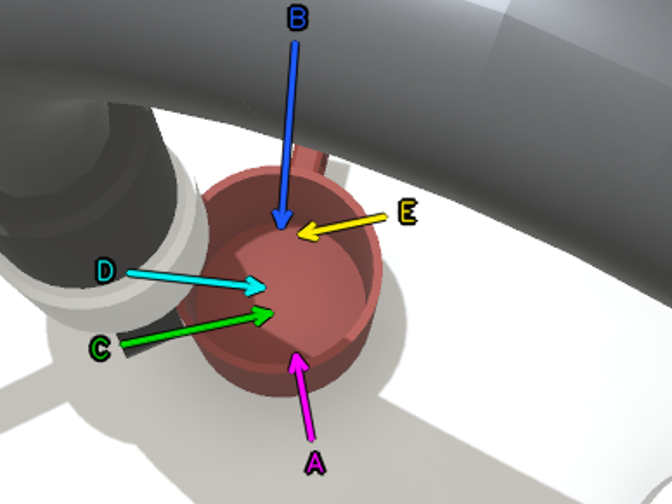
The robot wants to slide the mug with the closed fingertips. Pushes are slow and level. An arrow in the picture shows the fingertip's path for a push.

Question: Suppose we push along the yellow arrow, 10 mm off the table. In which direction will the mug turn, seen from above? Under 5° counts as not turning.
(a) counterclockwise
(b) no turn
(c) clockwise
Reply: a
